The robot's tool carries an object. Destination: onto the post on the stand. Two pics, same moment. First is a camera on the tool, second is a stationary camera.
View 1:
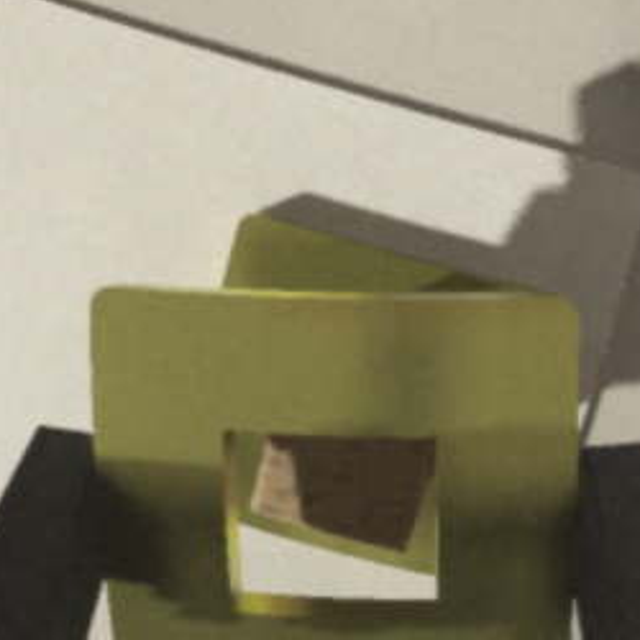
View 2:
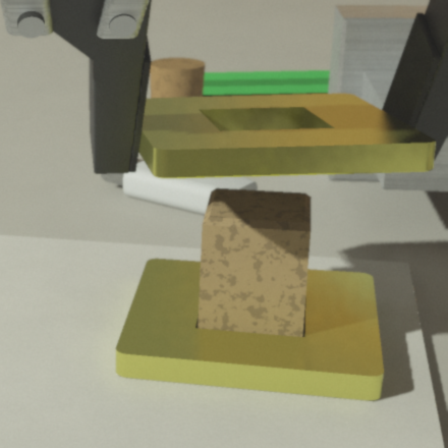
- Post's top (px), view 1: (345, 469)
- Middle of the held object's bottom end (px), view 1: (335, 513)
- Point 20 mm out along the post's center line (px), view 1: (327, 543)
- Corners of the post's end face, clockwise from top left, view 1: (292, 384), (436, 424), (398, 547), (258, 509)
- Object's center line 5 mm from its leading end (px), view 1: (330, 530)
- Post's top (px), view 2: (258, 204)
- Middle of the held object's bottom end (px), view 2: (262, 145)
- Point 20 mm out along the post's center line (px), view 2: (264, 106)
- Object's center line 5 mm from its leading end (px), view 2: (263, 119)
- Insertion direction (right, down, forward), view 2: [0.02, 0.93, 0.36]
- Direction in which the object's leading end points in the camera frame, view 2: [0.02, 0.95, 0.30]
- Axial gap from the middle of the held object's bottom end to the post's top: 12.3 mm
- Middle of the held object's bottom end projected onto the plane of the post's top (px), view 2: (258, 205)
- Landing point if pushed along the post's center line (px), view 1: (345, 471)
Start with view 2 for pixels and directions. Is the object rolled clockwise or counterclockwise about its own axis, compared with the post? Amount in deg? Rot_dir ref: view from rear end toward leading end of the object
Counterclockwise, 16°
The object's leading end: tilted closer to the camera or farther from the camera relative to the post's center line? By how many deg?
Closer, 4°
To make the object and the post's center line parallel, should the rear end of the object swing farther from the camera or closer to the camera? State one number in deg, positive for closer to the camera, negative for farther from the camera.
+4
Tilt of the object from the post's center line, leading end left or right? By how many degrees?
Right, 1°
